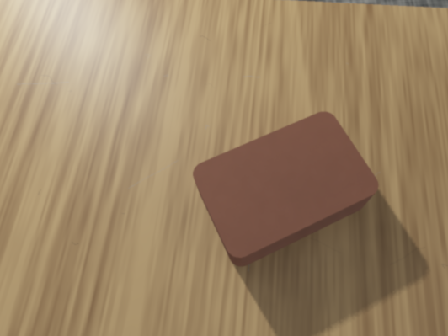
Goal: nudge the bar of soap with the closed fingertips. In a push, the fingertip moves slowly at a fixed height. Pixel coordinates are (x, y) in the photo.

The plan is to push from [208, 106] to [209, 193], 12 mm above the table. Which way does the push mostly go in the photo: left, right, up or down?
down

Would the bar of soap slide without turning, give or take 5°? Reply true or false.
false
